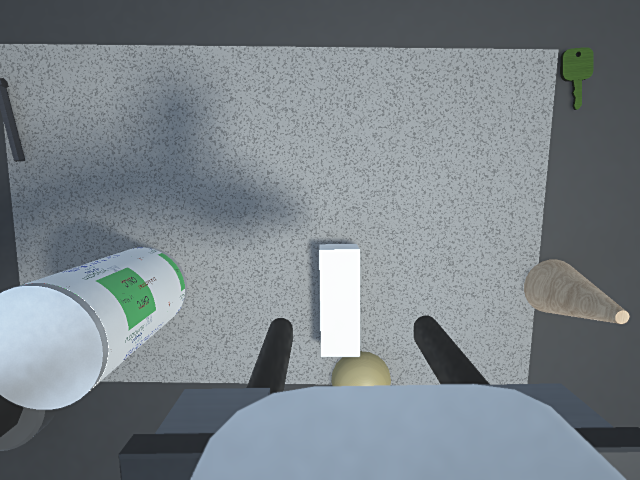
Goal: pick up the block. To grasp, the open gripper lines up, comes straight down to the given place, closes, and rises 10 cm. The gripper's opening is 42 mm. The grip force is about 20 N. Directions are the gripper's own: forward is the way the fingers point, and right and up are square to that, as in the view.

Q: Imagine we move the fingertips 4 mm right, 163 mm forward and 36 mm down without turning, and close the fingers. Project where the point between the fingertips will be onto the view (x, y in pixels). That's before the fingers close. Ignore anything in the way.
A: (341, 296)

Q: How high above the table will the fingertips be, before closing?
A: 13 mm

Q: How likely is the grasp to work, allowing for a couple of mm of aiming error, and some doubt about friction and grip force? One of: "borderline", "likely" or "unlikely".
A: likely
